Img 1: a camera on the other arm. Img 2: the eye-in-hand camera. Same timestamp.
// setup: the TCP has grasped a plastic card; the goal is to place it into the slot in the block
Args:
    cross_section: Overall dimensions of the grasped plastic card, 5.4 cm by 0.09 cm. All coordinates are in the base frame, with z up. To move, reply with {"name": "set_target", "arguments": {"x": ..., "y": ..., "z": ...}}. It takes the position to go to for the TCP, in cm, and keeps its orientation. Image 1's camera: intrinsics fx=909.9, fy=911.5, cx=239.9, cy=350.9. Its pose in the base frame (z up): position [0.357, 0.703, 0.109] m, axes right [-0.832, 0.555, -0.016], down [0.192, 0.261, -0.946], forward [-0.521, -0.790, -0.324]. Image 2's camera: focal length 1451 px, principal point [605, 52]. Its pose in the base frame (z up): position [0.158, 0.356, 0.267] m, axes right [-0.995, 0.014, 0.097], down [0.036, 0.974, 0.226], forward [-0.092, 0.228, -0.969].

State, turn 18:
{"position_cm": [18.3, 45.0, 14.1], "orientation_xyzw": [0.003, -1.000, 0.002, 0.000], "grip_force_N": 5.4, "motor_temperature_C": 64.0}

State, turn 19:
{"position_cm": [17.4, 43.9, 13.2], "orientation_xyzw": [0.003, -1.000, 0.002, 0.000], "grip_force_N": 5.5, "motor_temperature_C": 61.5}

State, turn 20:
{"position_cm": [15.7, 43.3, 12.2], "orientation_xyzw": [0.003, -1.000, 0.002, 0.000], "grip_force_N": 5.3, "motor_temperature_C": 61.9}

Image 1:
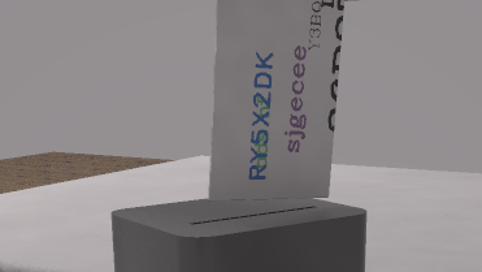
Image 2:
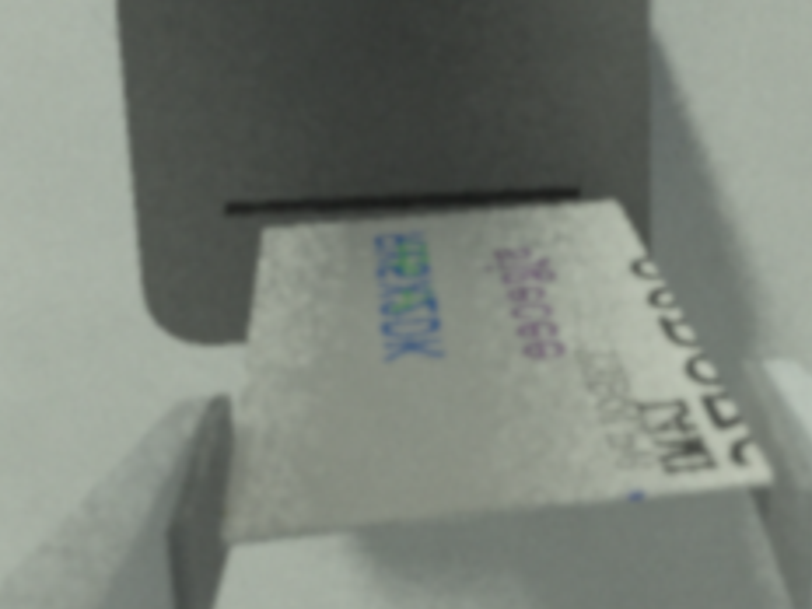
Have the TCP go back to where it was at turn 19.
{"name": "set_target", "arguments": {"x": 17.4, "y": 43.9, "z": 13.2}}
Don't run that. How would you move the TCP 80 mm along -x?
{"name": "set_target", "arguments": {"x": 7.7, "y": 43.3, "z": 12.2}}
